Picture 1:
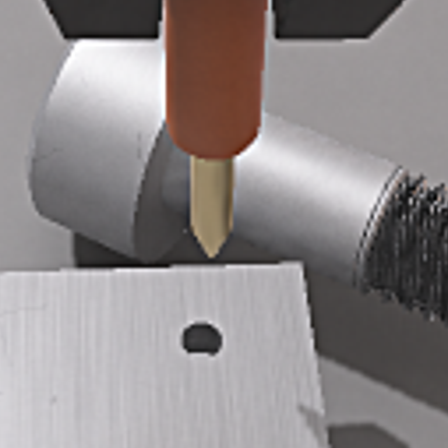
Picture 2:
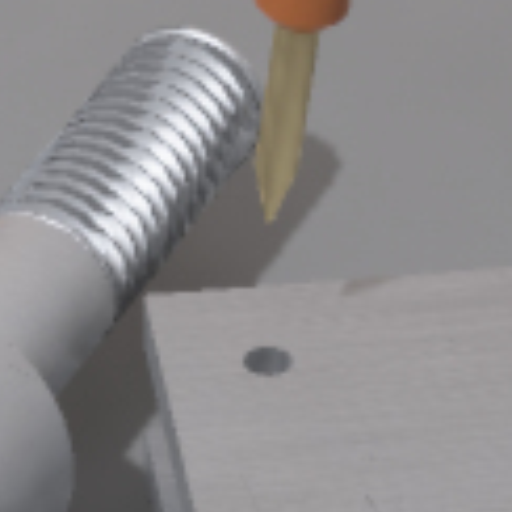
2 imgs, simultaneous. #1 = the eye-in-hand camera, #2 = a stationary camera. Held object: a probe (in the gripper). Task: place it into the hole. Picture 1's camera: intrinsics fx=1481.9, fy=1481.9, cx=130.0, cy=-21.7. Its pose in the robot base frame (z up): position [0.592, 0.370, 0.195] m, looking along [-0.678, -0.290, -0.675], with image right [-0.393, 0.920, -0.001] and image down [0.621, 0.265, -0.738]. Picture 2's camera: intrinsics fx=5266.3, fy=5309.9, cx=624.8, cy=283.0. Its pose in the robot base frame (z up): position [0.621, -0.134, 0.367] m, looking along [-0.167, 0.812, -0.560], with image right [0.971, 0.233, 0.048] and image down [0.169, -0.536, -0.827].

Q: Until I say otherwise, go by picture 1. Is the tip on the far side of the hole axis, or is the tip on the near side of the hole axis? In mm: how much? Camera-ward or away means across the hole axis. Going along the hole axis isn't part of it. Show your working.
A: Picture 1: tip at (211, 255), hole at (201, 340)
Picture 2: tip at (268, 221), hole at (268, 361)
Let g be the gap along the axis, d the offset away from picture 1's camera, and s the offset to the right in picture 1
s ≈ 0.6 mm
In picture 1 it looks 10.4 mm out along the axis: 0.56 g + 0.83 d = 10.4
In picture 2 it looks 15.4 mm out along the axis: 0.82 g - 0.02 d + 0.57 s = 15.4
Solving: g = 18.4 mm, d = 0.1 mm
=> far side, 0.1 mm

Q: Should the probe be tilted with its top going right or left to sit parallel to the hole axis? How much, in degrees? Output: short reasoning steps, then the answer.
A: Tip at (211, 255)
30 mm back along its center line: (213, 114)
If it were straight, that would be at (221, 90)
The difference has a component of 6.0 px left
At about 9.06 px/mm, that's 6.0 / 9.06 = 0.7 mm
Its top leans asin(0.7 / 30) = 1° that way, so its tip points right
=> right, 1°

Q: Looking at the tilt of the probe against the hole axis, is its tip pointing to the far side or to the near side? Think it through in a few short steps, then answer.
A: If it were straight, the probe would be seen about 37° from end-on
It's seen about 30° from end-on
Its top leans 37 - 30 = 7° to the near side, so its tip points to the far side
=> far side
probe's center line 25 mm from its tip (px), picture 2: (297, 31)
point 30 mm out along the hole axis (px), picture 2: (270, 135)
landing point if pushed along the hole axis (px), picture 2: (266, 358)
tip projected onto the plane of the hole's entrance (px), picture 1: (206, 339)

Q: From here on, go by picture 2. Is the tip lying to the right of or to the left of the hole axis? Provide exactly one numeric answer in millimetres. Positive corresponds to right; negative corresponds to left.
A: -0.2

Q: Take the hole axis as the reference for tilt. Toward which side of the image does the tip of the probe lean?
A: Left
